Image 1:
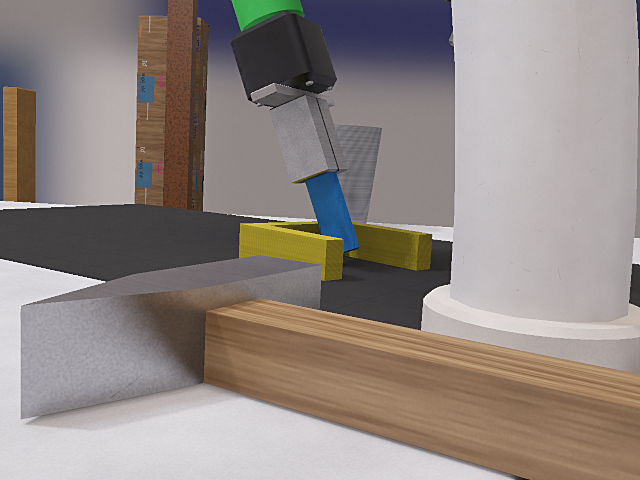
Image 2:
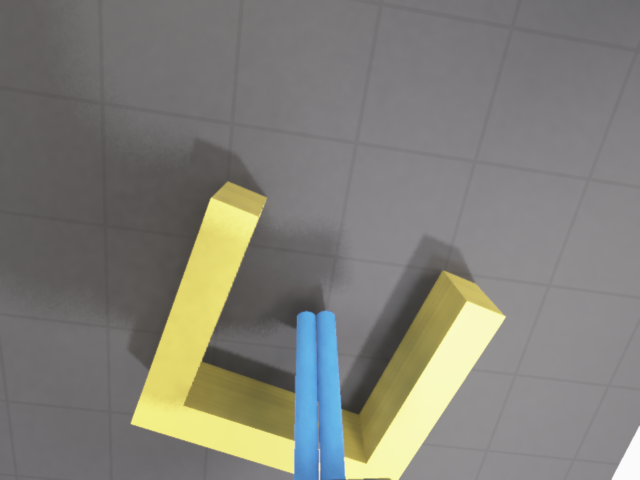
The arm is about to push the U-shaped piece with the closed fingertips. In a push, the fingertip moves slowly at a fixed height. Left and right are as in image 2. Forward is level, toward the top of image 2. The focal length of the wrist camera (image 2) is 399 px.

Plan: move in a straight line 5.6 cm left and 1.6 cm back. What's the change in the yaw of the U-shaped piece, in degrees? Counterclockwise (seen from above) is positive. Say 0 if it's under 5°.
13

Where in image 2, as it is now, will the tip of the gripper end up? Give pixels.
(167, 366)

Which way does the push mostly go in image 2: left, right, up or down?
left

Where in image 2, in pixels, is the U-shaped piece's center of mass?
(299, 372)

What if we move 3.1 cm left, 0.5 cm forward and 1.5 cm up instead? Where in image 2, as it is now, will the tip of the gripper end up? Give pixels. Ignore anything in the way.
(220, 338)

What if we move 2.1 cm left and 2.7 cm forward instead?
(255, 259)

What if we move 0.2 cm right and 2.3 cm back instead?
(322, 379)
